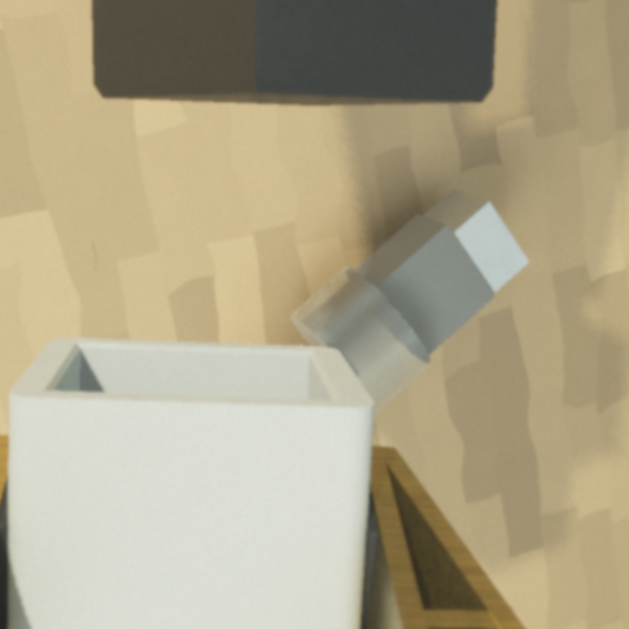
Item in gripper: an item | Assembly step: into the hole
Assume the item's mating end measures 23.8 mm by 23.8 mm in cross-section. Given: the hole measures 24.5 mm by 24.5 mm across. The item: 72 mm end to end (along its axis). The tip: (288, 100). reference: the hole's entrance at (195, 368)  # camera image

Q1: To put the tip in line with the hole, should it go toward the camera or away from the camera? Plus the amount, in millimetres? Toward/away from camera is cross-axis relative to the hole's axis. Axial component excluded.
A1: Away, 11.3 mm
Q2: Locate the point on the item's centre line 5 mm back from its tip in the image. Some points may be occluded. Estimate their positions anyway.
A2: (289, 38)
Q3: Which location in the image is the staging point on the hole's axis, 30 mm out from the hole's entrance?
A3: (206, 47)
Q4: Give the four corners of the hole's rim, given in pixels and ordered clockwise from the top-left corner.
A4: (80, 343), (309, 351), (335, 399), (50, 389)
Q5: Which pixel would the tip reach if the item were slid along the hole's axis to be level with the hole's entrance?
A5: (274, 395)
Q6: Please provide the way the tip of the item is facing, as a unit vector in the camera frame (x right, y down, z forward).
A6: [-0.02, 0.98, 0.20]
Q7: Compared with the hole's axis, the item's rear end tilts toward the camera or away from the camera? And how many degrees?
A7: Toward, 1°
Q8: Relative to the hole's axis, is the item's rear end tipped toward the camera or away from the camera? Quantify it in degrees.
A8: Toward, 1°
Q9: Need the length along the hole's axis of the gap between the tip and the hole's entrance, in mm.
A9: 25.1 mm
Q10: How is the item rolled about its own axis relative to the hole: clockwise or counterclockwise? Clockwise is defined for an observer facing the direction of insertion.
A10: Counterclockwise
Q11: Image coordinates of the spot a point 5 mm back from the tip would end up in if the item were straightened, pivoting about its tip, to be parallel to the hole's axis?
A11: (291, 38)
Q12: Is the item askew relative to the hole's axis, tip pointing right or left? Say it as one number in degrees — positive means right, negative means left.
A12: 2
